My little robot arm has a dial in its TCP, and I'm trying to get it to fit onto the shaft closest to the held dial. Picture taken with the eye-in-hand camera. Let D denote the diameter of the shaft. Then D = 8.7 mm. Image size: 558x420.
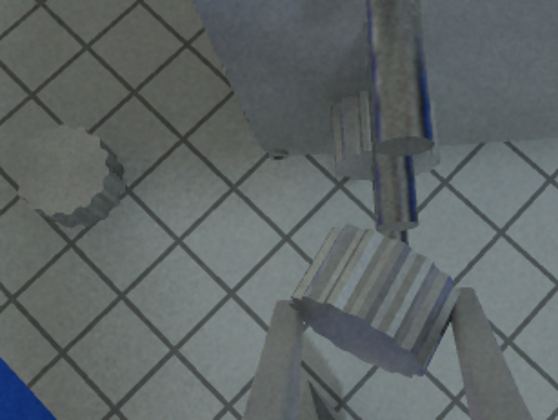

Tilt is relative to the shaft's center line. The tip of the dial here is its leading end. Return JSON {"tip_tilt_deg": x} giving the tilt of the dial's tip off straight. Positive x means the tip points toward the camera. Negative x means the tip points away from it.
{"tip_tilt_deg": -13}
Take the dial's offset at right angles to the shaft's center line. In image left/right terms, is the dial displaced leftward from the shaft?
Yes
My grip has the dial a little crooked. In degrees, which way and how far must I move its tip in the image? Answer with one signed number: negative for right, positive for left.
31°
